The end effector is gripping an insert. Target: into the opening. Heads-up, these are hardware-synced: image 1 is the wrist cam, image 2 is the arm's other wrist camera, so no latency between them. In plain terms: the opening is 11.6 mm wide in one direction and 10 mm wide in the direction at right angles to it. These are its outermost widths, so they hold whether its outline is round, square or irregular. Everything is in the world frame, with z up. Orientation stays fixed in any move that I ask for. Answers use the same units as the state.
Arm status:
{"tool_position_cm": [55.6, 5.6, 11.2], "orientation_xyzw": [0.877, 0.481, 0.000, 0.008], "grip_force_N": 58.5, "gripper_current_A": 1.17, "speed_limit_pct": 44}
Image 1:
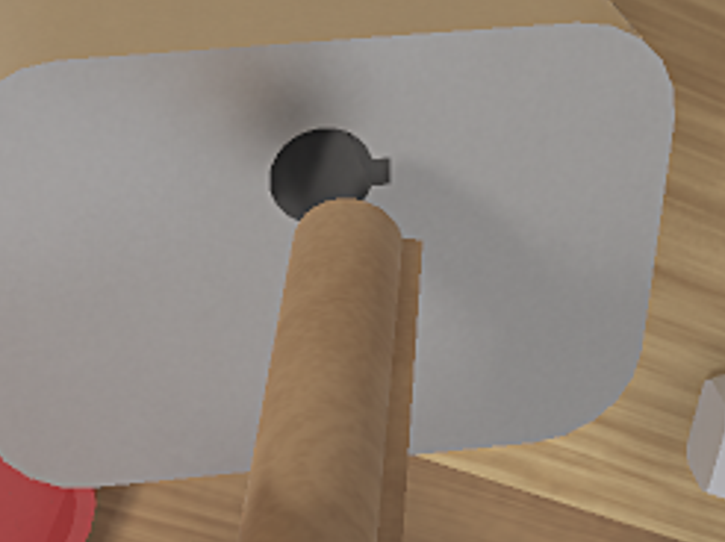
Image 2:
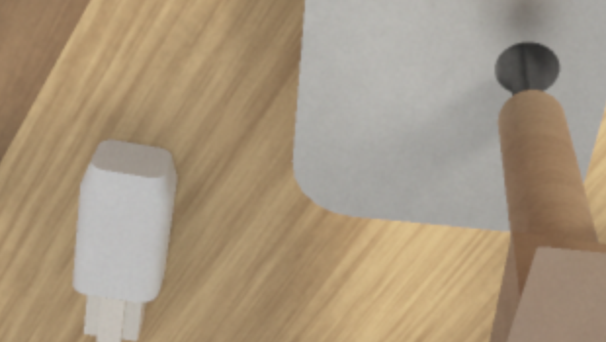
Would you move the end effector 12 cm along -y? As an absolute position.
[55.6, -6.4, 11.2]
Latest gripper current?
1.17 A
